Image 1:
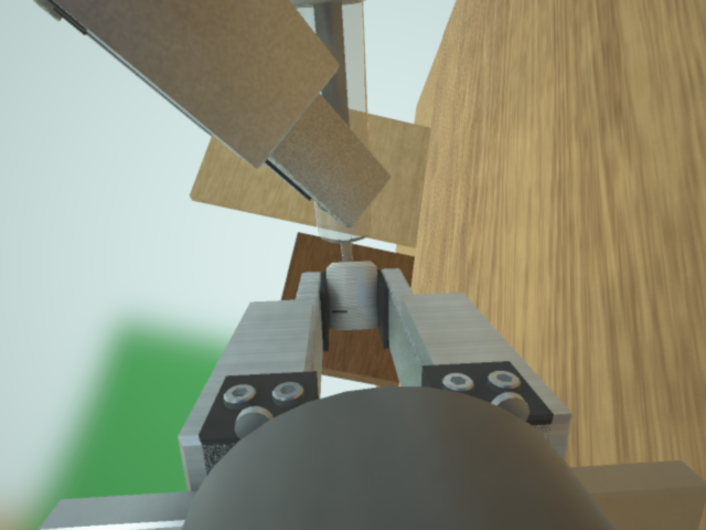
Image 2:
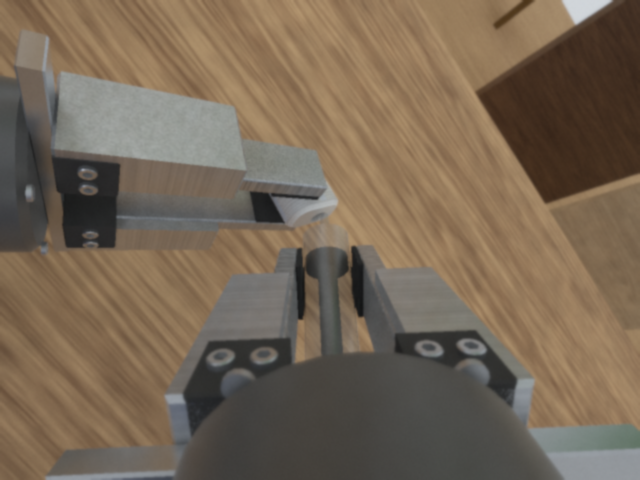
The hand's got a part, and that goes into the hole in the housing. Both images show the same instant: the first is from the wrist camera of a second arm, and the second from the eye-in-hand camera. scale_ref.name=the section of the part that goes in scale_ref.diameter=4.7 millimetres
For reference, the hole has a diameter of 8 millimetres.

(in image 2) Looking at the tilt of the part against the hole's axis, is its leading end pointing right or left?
Right
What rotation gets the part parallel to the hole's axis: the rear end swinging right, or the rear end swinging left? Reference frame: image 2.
Right
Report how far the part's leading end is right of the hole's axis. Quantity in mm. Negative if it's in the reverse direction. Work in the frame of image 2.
3.3
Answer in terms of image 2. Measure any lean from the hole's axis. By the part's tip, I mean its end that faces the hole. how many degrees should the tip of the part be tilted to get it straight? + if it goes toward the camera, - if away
+24°
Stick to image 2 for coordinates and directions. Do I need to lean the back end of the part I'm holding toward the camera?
No.
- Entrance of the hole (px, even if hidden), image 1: [355, 262]
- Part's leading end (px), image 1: [347, 260]
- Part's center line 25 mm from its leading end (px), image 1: [342, 201]
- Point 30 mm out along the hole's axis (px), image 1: [352, 187]
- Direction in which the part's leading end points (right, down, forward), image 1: [0.06, 0.86, 0.51]
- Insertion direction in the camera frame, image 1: [0.04, 1.00, -0.01]
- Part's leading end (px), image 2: [324, 214]
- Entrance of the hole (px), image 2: [317, 217]
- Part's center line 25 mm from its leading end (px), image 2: [326, 258]
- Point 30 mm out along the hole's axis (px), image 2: [348, 269]
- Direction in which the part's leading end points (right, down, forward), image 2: [-0.04, -0.82, 0.57]
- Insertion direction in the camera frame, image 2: [-0.48, -0.84, 0.25]
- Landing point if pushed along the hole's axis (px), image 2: [323, 213]
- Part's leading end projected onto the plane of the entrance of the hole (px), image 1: [347, 262]
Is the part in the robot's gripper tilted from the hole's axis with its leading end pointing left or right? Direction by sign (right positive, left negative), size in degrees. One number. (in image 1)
1
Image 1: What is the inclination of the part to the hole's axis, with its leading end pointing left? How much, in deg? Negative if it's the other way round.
-1
